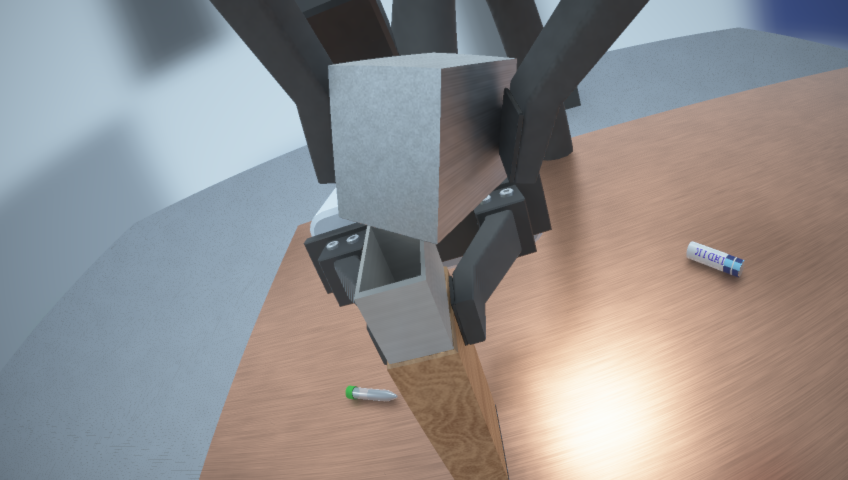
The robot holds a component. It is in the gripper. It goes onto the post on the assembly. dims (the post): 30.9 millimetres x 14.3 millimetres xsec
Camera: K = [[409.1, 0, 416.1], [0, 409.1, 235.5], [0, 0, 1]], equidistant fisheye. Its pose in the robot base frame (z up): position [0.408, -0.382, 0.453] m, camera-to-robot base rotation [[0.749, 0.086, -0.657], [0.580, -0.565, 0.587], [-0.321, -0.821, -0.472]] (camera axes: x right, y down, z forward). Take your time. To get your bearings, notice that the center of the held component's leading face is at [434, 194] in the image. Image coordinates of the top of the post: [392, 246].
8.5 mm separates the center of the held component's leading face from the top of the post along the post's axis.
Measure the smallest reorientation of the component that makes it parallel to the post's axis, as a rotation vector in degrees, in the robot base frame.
[12, -14, 0]
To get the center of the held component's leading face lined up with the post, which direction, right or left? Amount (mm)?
12 mm left
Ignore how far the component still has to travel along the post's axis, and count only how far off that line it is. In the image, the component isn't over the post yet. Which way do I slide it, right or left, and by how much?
Left, 12 mm
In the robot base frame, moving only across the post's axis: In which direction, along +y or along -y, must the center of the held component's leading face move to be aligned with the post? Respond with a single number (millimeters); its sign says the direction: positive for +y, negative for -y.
-8
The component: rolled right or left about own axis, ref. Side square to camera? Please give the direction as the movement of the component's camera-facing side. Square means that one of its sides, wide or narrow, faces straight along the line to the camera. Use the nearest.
left
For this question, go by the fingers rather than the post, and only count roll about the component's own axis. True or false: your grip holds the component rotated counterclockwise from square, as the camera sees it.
False
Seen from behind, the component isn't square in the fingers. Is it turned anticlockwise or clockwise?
clockwise
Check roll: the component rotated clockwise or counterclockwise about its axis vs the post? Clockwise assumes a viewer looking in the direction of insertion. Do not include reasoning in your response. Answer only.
clockwise
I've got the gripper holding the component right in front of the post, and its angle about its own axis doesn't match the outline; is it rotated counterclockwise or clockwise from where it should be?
It's rotated 30.3° clockwise from where it should be.
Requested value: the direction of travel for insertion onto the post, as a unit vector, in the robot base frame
[0.00, 0.00, -1.00]
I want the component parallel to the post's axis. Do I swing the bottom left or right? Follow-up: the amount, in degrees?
18.4° right
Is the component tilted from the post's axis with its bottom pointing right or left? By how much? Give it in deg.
18.4° left
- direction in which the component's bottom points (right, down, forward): [0.00, 0.88, 0.48]
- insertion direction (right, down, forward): [0.32, 0.82, 0.47]
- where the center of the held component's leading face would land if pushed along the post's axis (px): [445, 228]
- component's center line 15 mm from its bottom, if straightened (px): [410, 127]
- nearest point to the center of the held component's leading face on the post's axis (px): [378, 213]
